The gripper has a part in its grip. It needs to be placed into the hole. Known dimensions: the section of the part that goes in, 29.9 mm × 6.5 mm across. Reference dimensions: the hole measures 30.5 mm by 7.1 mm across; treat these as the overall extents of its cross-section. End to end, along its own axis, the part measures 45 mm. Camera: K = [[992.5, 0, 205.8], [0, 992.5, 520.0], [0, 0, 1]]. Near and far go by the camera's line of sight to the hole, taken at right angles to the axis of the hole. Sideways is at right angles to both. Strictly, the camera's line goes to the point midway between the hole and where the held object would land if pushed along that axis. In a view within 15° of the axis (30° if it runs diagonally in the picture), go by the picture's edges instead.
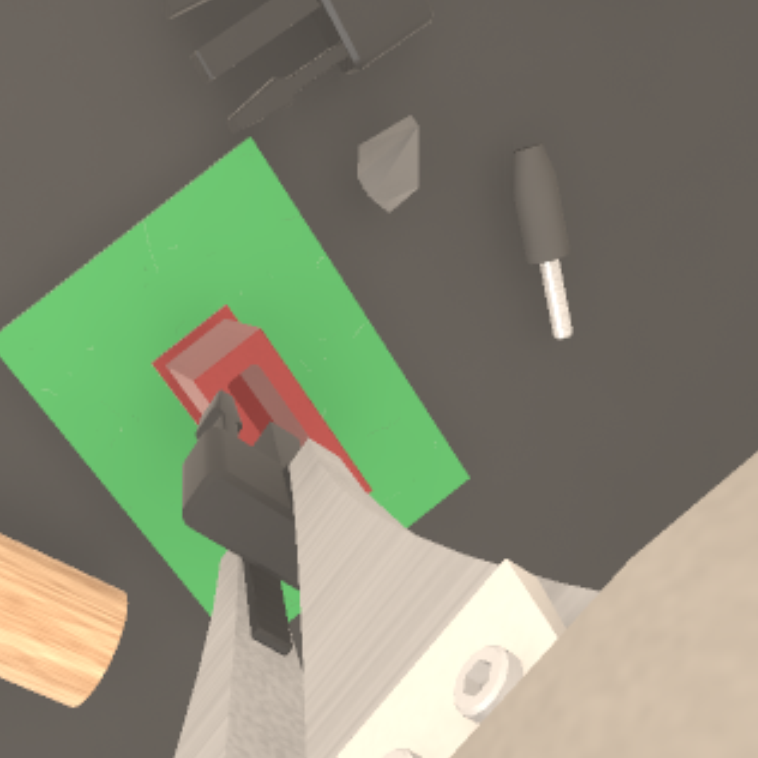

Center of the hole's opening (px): x=286, y=438
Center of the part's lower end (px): x=273, y=443
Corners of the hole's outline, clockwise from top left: x=225, y=385, x=256, y=361, x=345, y=487, x=316, y=510
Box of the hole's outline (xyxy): [225, 361, 345, 510]
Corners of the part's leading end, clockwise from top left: x=220, y=388, x=346, y=467, x=325, y=495, x=199, y=419
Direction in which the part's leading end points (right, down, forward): [-0.02, -0.41, 0.91]
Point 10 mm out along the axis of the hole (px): x=304, y=448
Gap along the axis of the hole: 10 mm
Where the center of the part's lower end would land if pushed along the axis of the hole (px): x=258, y=434
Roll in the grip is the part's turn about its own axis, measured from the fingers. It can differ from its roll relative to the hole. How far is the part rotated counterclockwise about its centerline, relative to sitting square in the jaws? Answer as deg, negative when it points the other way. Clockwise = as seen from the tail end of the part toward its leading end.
0
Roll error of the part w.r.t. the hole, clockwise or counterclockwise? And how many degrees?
22° counterclockwise
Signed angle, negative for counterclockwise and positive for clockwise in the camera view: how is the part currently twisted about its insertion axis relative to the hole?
-22°
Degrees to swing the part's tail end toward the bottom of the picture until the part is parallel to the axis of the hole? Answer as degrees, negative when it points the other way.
-14
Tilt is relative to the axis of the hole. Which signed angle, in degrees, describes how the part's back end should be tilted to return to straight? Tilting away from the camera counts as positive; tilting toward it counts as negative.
+5°
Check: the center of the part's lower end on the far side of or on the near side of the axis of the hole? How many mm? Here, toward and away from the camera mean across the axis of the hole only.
5 mm to the near side
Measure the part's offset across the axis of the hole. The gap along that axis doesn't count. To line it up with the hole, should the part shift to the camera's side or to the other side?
the other side
